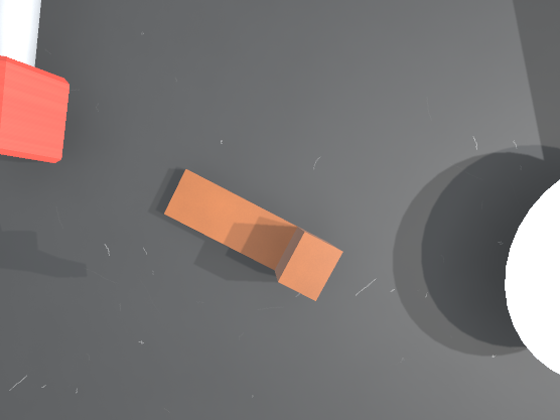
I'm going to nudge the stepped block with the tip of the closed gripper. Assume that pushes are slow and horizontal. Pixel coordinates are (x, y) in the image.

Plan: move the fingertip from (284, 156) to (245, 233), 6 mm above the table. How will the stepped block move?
It slides, and turns counterclockwise by about 30° (seen from above).
